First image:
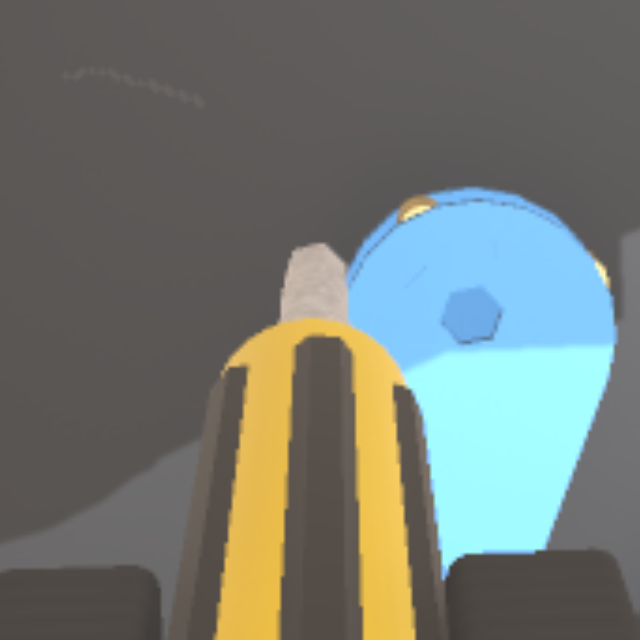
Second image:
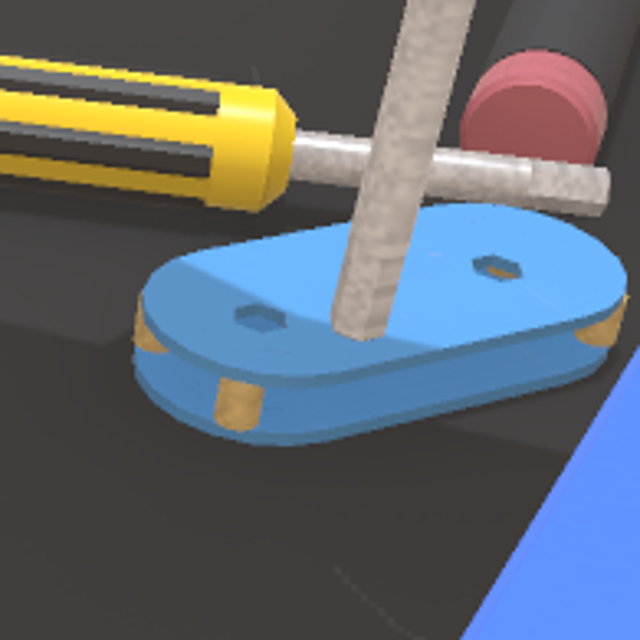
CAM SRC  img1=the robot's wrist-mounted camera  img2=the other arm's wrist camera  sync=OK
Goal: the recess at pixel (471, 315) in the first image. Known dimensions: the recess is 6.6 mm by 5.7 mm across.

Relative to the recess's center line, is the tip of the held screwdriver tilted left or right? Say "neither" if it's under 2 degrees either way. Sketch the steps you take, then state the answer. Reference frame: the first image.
Tip at (315, 271)
50 mm back along its center line: (311, 444)
If it were straight, that would be at (324, 411)
The difference has a component of 13.2 px left
At about 13.4 px/mm, that's 13.2 / 13.4 = 1.0 mm
Its tail end leans asin(1.0 / 50) = 1° that way, so its tip points right
Answer: neither
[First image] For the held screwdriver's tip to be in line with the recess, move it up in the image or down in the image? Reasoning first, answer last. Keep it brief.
Tip at (315, 271), recess at (471, 315)
Gap along the axis ≈ 8.5 mm
Pushed straight in, it lands at (314, 253)
Its miss has a component of 62.8 px up in the image
Scale that way ≈ 9.6 px/mm
Offset = 62.8 / 9.6 = 6.5 mm
Answer: Down
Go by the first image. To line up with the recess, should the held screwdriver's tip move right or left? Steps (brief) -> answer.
Tip at (315, 271), recess at (471, 315)
Gap along the axis ≈ 8.5 mm
Pushed straight in, it lands at (314, 253)
Its miss has a component of 157.5 px left
Scale that way ≈ 9.82 px/mm
Offset = 157.5 / 9.82 = 16.0 mm
Answer: Right
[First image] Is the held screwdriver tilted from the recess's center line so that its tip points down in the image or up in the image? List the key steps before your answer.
Tip at (315, 271)
50 mm back along its center line: (311, 444)
If it were straight, that would be at (324, 411)
The difference has a component of 33.7 px down in the image
At about 12.91 px/mm, that's 33.7 / 12.91 = 2.6 mm
Its tail end leans asin(2.6 / 50) = 3° that way, so its tip points up in the image
Answer: Up
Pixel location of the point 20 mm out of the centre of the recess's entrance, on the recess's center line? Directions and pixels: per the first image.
(489, 365)
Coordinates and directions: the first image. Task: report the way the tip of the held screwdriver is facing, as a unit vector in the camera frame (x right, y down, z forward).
[0.00, -0.25, 0.97]
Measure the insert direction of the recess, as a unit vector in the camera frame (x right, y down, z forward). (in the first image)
[-0.02, -0.20, 0.98]
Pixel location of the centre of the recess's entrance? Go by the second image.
(260, 317)
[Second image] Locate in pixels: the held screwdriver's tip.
(355, 329)
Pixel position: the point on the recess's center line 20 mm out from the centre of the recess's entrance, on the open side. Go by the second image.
(289, 156)
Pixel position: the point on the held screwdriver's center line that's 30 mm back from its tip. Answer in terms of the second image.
(425, 61)
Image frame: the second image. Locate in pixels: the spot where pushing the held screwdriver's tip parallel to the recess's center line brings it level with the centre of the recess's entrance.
(341, 398)
